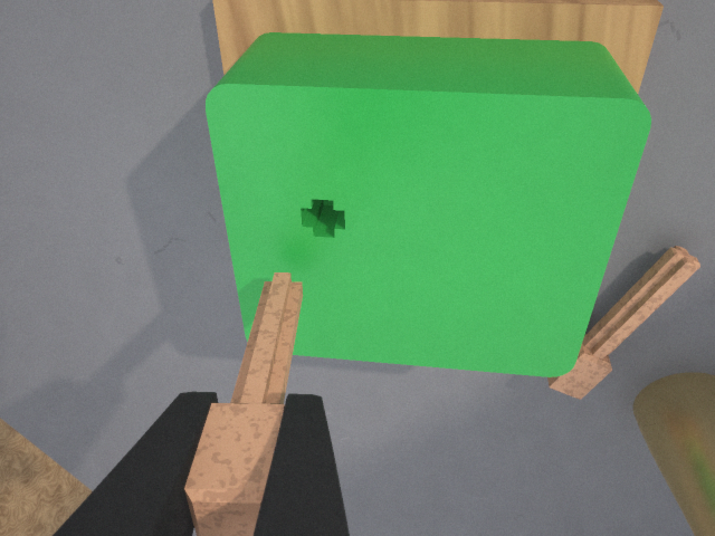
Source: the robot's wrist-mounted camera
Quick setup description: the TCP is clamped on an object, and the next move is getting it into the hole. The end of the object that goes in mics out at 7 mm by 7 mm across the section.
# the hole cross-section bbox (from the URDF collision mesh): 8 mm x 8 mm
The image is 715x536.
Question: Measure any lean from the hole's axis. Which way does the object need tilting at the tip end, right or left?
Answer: Right

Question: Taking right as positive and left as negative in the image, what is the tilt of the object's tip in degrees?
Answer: -4°

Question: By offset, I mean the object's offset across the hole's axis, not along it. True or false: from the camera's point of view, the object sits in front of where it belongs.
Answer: False

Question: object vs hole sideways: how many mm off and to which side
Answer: 2.7 mm, left

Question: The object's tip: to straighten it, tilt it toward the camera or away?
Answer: Toward, by 6°.

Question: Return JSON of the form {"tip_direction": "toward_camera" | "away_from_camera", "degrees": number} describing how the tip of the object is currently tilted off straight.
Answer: {"tip_direction": "away_from_camera", "degrees": 6}
